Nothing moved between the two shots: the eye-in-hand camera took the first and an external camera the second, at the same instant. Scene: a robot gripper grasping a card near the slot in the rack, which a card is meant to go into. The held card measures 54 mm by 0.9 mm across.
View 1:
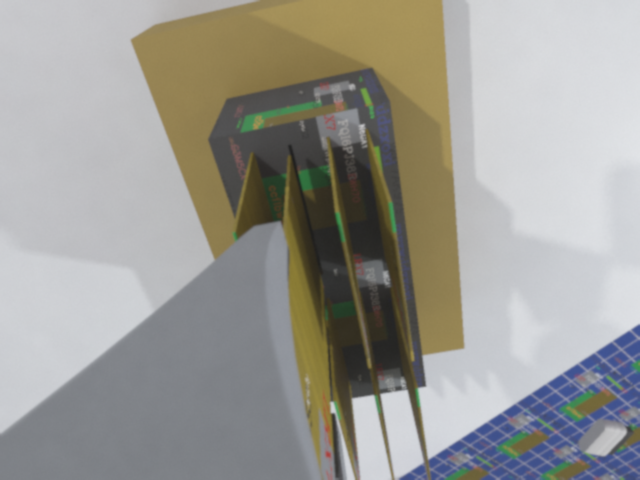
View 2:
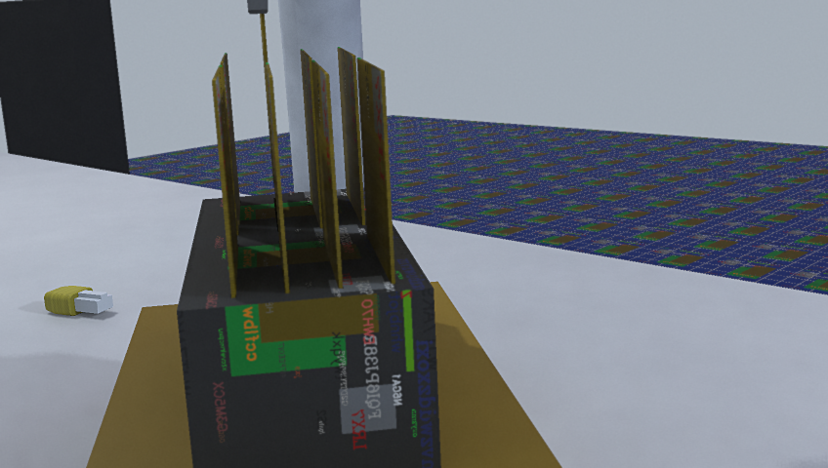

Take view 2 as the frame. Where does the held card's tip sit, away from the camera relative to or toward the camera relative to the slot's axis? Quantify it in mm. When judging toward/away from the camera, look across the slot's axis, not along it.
0.0 mm

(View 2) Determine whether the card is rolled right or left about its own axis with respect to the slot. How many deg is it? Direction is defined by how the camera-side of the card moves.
0.0°

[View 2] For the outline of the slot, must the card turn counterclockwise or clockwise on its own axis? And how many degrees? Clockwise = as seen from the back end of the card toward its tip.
0.0°
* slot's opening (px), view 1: (307, 214)
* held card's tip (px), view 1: (307, 227)
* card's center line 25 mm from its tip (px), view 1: (308, 269)
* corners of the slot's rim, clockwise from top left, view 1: (288, 147), (292, 147), (322, 272), (319, 273)
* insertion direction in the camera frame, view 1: [-0.03, -0.53, 0.85]
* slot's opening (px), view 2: (277, 213)
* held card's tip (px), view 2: (275, 187)
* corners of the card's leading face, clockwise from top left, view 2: (272, 174), (275, 174), (279, 202), (276, 202)
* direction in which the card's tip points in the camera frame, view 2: [0.05, 0.97, 0.24]
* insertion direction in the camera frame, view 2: [0.05, 0.97, 0.24]
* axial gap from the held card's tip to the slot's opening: 8.8 mm
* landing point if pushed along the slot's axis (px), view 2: (277, 213)
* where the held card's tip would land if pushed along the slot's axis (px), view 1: (307, 214)
